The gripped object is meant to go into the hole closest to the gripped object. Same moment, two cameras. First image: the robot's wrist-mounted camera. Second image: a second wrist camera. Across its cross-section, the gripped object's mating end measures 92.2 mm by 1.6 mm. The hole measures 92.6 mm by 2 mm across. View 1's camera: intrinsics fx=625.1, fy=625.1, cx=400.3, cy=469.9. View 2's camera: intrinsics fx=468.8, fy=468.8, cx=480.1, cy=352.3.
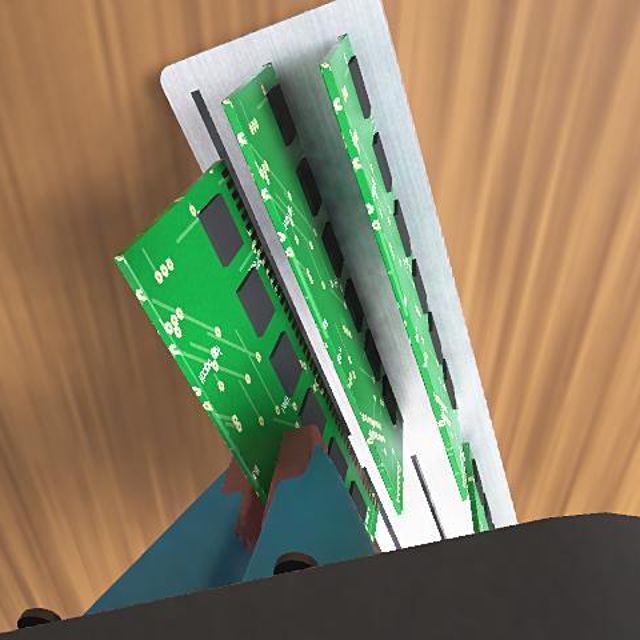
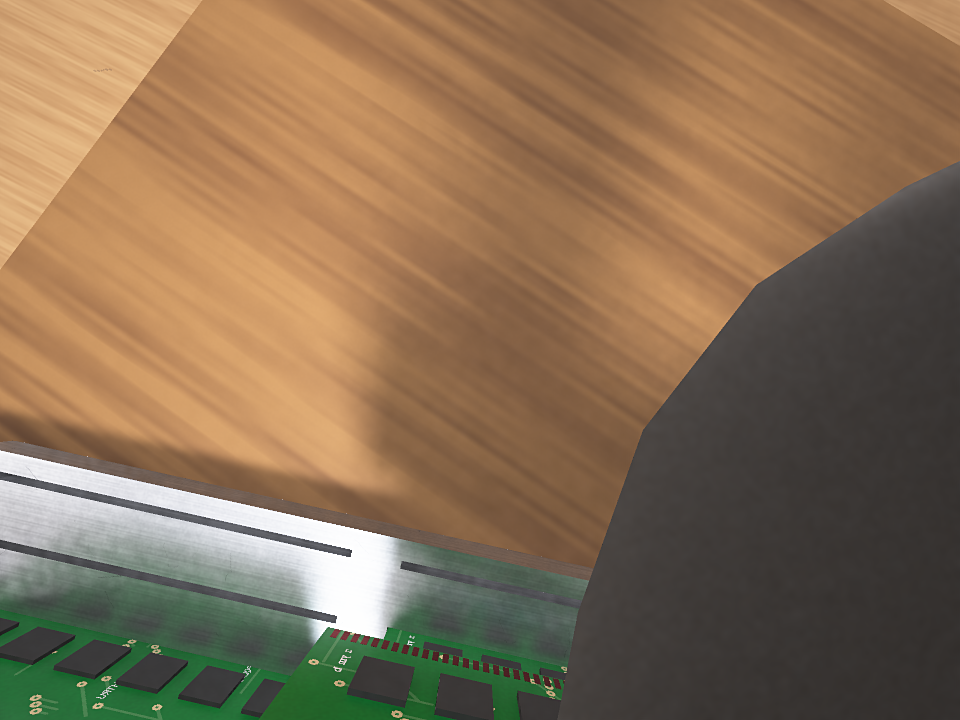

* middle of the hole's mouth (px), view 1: (285, 294)
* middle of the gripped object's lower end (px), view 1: (313, 367)
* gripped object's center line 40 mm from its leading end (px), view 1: (272, 483)
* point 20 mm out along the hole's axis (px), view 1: (272, 331)
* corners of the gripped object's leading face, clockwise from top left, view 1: (222, 173), (229, 171), (377, 500), (371, 501)
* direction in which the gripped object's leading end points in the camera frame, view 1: [0.08, -0.66, 0.75]
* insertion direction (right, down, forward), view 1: [0.00, -0.64, 0.77]
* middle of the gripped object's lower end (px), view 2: (553, 681)
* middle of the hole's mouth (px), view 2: (583, 605)
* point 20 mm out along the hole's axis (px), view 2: (604, 650)
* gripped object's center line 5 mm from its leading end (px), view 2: (558, 696)
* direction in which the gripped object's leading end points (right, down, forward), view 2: [-0.01, 0.16, 0.99]
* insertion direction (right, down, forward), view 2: [0.01, 0.07, 1.00]
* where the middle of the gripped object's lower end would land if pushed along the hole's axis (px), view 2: (540, 623)
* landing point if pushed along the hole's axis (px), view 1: (323, 321)

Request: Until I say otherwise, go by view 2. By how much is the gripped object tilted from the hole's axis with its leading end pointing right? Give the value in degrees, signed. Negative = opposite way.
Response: -3

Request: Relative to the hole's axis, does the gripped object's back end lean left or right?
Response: right

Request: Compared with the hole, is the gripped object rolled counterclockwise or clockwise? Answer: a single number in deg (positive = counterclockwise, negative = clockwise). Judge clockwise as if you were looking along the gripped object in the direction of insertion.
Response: 0

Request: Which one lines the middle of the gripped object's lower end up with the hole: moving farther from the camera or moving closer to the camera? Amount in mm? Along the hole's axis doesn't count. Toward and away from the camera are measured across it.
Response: closer, 1 mm

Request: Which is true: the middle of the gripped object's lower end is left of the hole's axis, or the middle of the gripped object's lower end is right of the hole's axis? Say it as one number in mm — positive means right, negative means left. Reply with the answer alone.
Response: -12

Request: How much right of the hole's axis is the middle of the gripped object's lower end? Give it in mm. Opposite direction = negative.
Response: -12

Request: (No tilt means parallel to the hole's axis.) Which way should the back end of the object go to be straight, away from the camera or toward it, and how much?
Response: Away from the camera, 4 degrees.

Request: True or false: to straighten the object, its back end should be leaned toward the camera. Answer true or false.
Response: false
